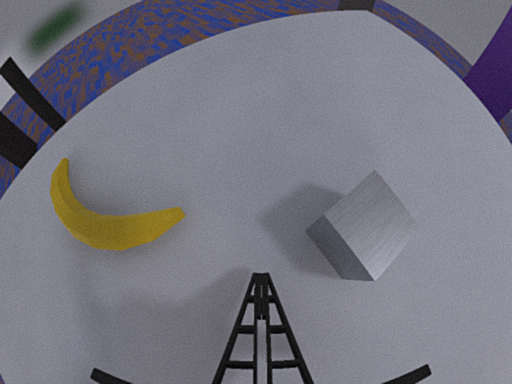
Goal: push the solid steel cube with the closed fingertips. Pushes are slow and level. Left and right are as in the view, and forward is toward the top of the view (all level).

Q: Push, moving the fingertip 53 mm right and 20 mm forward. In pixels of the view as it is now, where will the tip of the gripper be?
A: [344, 238]

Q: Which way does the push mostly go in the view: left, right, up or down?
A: right

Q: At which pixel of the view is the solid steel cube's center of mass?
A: [359, 229]

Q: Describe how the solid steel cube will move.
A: It slides along with almost no turn.

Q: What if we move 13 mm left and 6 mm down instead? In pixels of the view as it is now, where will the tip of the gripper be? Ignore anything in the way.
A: [240, 274]

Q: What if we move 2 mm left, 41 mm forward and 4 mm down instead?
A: [257, 209]

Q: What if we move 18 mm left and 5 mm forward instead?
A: [230, 266]
